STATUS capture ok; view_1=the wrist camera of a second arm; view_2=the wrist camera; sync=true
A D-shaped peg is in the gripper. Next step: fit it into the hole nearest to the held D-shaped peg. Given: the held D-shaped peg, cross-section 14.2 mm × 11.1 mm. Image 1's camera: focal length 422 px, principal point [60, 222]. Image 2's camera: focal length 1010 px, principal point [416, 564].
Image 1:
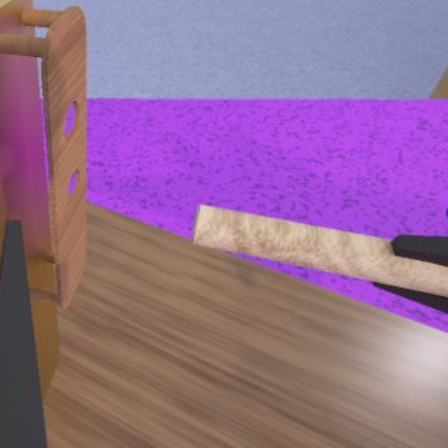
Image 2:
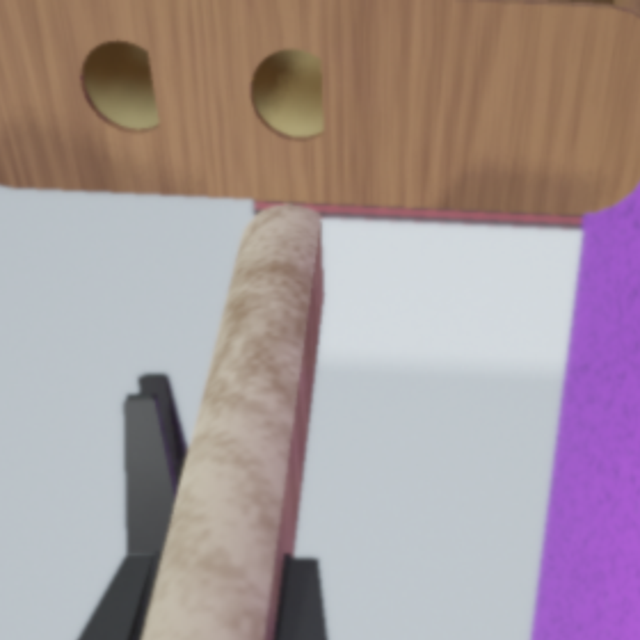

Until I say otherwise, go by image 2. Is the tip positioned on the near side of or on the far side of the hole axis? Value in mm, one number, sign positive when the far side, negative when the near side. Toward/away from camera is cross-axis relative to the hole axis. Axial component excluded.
0.2
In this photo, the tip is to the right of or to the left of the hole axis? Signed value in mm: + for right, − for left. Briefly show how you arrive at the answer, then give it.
Tip at [293, 253], hole at [295, 96]
Gap along the axis ≈ 45.2 mm
Pushed straight in, it lands at [322, 106]
Its miss has a component of 28.4 px right
Scale that way ≈ 6.28 px/mm
Offset = 28.4 / 6.28 = 4.5 mm
So: 4.5
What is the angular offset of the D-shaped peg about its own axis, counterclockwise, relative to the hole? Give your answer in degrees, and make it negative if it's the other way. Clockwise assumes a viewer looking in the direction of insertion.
1
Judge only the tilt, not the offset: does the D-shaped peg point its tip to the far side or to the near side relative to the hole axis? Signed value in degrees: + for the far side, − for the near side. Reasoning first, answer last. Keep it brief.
If it were straight, the D-shaped peg would be seen about 31° from end-on
It's seen about 29° from end-on
Its rear end leans 31 - 29 = 2° to the near side, so its tip points to the far side
So: 2
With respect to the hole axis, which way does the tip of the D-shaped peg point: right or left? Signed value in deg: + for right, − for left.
-1
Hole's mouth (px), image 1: [73, 188]
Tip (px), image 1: [194, 224]
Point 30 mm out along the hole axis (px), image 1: [153, 203]
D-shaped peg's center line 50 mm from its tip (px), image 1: [352, 255]
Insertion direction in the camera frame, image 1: [-0.94, -0.21, 0.28]
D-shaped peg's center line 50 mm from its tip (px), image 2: [250, 507]
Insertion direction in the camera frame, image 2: [0.02, -0.74, 0.67]
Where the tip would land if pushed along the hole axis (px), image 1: [72, 199]
